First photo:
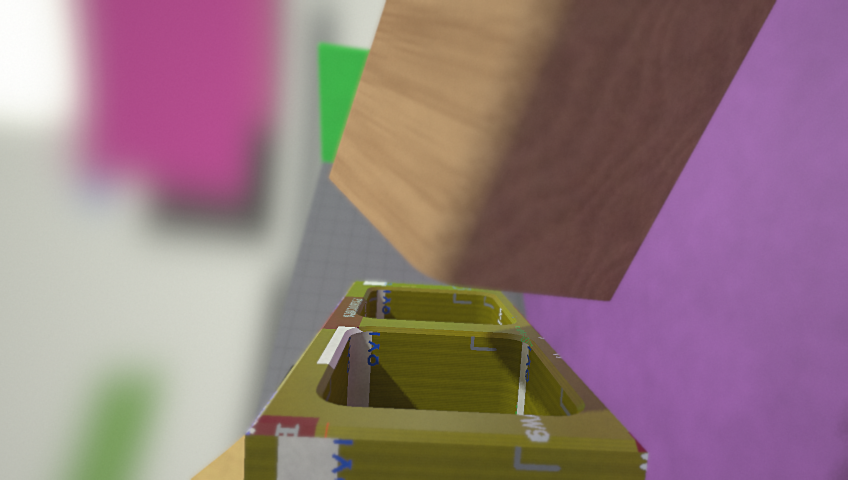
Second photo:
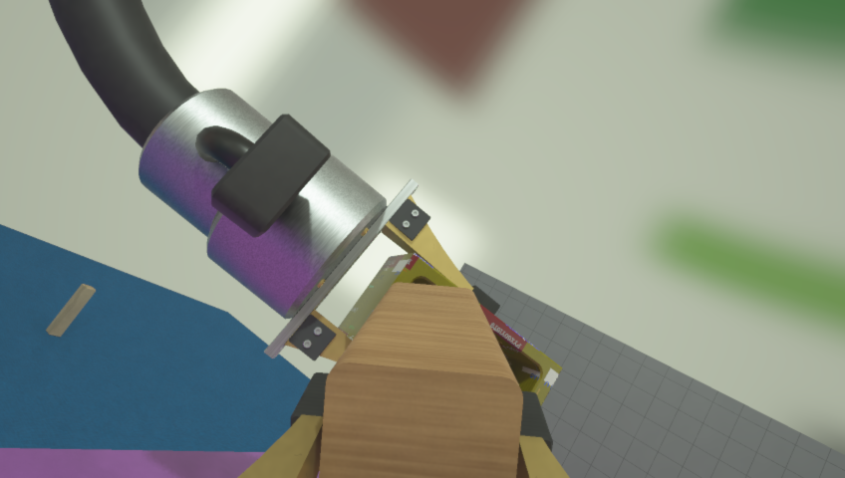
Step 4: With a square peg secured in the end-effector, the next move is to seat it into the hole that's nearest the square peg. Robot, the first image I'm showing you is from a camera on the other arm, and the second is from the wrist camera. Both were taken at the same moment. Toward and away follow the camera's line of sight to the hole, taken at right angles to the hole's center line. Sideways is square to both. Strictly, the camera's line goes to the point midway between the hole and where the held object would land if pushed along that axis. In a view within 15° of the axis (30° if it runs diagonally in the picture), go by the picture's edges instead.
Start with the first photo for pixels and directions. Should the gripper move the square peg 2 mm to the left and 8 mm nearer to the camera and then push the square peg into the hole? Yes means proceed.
No. That move goes the wrong way. Swing the square peg's back end 19 degrees to the left and 11 degrees further from the camera, pivoting on its tip. Roll it 32 degrees clockwise, as seen from its back end. Shift the square peg 2 mm to the left and 8 mm further from the camera. Then guide it straight in.

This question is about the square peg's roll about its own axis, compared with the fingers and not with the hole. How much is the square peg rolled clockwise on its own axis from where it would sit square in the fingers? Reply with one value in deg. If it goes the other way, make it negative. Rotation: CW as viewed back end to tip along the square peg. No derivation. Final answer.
0

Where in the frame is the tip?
(465, 234)

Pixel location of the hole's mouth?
(444, 360)

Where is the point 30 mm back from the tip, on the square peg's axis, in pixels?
(543, 52)

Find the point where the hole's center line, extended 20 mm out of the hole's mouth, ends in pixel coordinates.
(451, 255)

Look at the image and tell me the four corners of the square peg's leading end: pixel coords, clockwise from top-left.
(321, 171), (483, 209), (622, 303), (429, 283)

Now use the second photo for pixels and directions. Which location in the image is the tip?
(429, 327)

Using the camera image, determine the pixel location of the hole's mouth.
(427, 329)

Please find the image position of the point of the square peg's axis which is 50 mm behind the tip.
(426, 362)

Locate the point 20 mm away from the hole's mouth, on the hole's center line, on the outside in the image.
(441, 334)

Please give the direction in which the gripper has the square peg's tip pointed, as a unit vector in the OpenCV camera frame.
[0.03, -0.04, 1.00]

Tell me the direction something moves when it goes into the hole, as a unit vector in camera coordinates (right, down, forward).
[-0.32, 0.07, 0.95]

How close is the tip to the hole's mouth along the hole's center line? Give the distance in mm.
25 mm

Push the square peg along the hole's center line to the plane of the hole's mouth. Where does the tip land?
(412, 322)

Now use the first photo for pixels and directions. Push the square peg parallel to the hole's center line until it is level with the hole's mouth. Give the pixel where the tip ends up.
(455, 378)

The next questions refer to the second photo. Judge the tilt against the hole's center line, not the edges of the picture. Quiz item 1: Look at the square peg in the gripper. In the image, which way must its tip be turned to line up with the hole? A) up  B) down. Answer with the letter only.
B

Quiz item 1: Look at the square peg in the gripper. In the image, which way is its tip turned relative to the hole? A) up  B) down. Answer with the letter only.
A

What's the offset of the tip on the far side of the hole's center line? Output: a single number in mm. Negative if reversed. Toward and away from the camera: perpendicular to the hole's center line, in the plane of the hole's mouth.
-8

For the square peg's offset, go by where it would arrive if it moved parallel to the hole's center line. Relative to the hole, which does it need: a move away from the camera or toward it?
away
